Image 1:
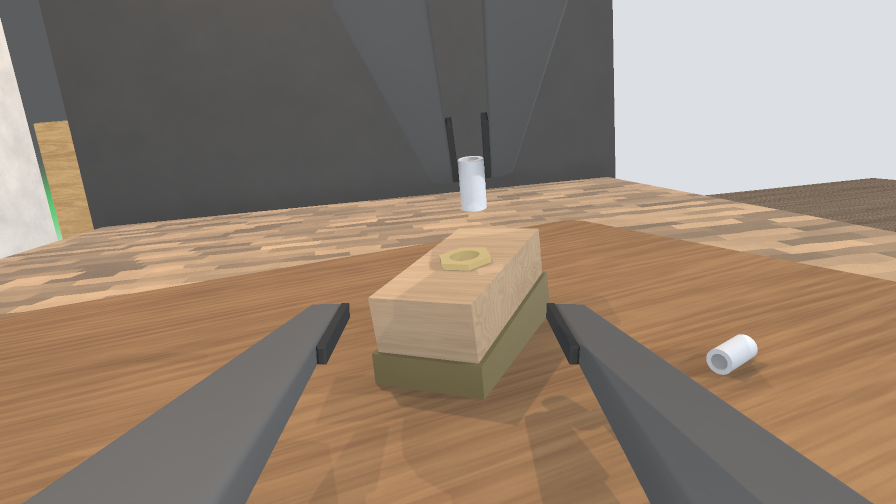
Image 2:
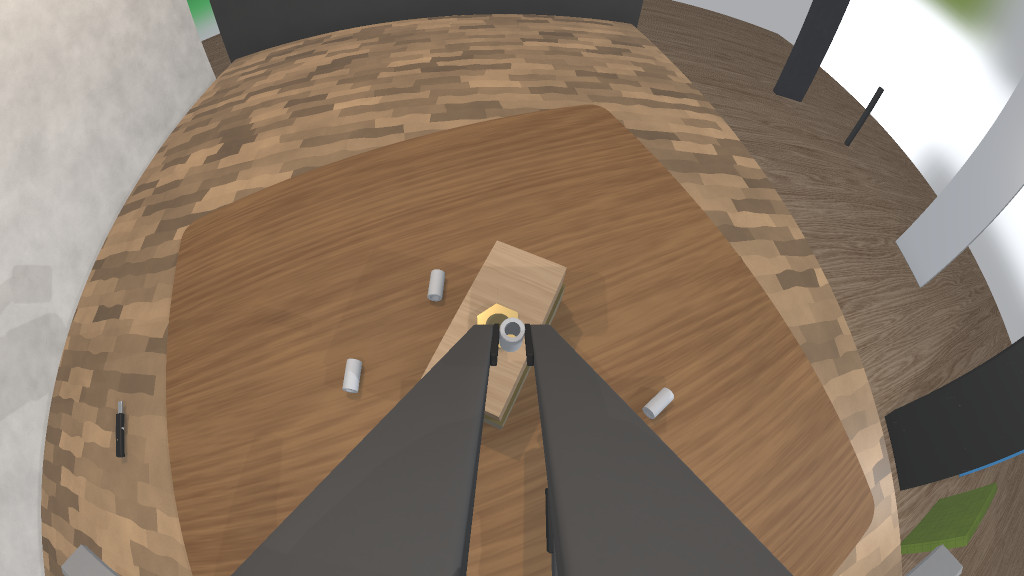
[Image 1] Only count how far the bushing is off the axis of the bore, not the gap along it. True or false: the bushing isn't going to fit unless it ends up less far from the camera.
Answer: False

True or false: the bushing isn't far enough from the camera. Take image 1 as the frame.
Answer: True

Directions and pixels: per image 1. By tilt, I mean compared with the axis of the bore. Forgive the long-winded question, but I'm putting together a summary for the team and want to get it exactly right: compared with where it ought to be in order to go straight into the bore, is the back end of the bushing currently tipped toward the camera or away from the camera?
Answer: Toward

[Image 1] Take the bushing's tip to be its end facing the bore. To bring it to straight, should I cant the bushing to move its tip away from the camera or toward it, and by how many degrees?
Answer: Tip toward the camera, 4°

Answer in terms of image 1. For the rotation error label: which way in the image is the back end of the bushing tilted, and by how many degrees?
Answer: Right, 3°

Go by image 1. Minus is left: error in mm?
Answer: 5 mm
